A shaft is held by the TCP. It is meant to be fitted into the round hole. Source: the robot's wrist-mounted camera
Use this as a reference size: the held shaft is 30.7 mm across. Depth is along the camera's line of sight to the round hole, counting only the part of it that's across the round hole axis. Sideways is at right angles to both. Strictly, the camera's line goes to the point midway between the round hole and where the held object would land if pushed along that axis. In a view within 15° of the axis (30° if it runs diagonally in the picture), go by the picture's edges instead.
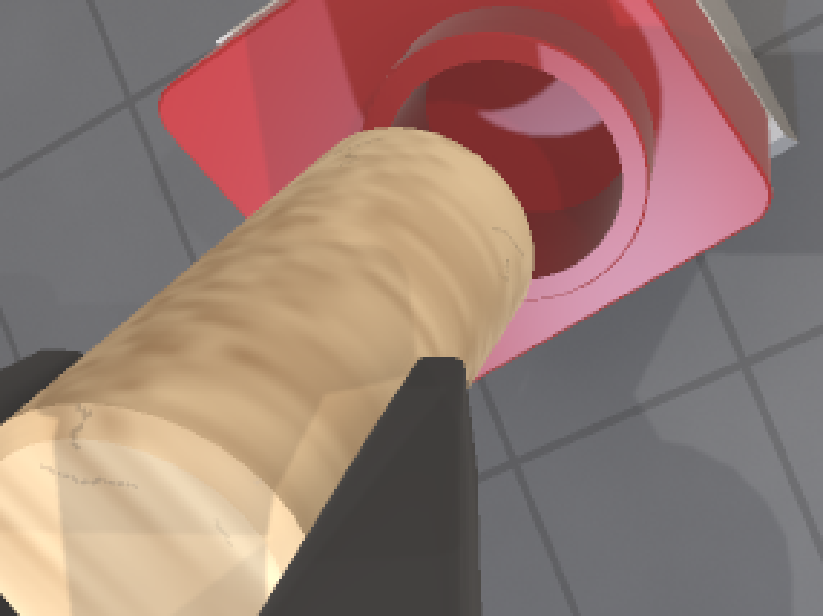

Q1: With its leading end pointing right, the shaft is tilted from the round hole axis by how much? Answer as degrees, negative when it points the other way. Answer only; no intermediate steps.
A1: +7
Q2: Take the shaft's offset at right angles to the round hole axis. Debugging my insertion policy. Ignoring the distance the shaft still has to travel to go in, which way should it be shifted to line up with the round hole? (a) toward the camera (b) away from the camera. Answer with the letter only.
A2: a
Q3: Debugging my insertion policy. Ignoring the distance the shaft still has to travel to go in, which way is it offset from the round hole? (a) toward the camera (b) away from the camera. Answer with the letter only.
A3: b
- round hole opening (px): (505, 175)
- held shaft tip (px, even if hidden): (423, 234)
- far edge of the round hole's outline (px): (459, 267)
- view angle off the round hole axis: 25 degrees
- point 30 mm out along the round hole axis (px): (461, 276)
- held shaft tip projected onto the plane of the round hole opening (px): (440, 201)
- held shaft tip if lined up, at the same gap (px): (491, 207)
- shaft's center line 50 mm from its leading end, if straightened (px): (304, 458)
